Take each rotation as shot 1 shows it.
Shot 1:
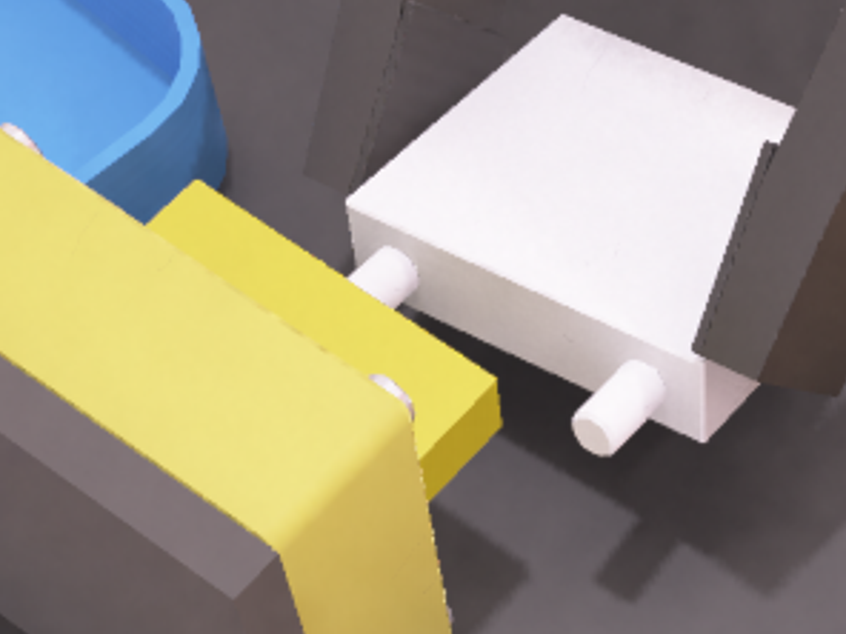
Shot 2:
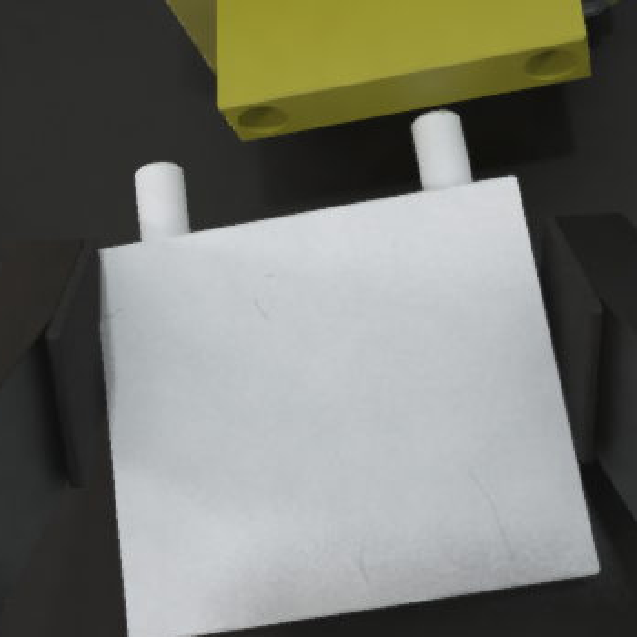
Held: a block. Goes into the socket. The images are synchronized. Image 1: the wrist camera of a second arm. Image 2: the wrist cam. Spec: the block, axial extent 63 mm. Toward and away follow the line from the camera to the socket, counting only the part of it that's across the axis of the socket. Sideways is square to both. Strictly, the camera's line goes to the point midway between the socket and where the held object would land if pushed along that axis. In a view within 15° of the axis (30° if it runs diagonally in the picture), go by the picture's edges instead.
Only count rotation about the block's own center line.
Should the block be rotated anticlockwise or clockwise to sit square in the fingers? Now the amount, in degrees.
6 degrees anticlockwise
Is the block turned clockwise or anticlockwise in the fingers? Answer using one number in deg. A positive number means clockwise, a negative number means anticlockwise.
6
